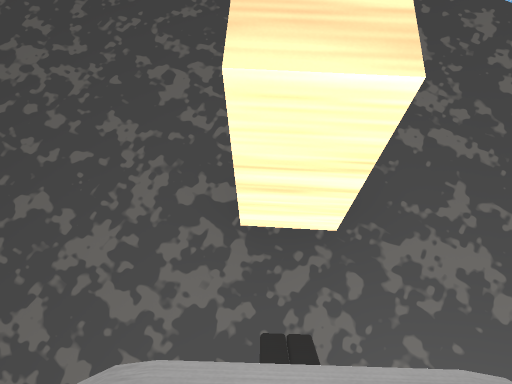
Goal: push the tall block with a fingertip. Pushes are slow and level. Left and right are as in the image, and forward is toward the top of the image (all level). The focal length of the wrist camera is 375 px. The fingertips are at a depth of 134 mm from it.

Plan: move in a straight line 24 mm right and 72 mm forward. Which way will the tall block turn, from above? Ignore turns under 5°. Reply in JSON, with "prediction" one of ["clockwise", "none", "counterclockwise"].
{"prediction": "counterclockwise"}
